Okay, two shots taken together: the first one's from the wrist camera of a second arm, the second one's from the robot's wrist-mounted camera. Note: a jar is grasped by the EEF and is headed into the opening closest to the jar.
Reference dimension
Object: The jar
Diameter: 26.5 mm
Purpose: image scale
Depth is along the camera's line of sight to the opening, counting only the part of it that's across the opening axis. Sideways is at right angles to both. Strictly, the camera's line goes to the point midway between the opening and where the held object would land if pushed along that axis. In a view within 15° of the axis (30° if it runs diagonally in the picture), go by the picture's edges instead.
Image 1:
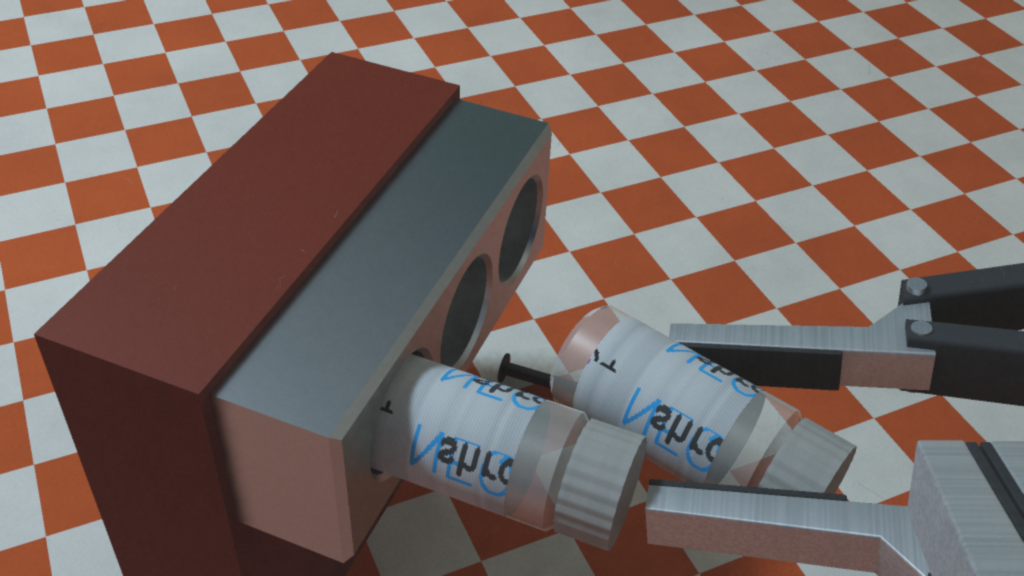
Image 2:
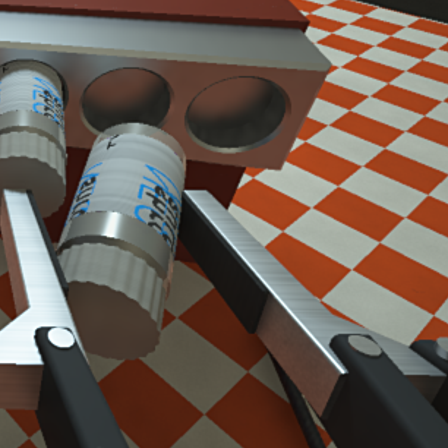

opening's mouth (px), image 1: [467, 314]
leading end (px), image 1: [578, 350]
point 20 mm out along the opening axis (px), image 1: [543, 339]
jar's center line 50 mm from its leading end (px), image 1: [764, 459]
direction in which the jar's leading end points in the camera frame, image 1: [-0.79, -0.46, 0.40]
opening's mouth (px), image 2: [125, 106]
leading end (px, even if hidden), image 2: [137, 155]
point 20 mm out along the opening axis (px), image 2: [133, 138]
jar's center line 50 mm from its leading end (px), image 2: [109, 272]
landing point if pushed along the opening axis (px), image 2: [125, 106]
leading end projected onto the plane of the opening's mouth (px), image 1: [467, 315]
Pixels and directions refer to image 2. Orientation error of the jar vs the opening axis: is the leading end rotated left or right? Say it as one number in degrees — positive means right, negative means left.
14
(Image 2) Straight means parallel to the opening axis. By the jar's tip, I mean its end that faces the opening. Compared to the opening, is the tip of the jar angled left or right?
Right.
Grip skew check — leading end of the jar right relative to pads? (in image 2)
yes
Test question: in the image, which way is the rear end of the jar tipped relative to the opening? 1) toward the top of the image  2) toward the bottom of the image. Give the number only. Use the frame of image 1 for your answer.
2
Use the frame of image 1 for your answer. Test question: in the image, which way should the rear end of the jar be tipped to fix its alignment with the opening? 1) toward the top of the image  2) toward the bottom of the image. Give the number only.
1
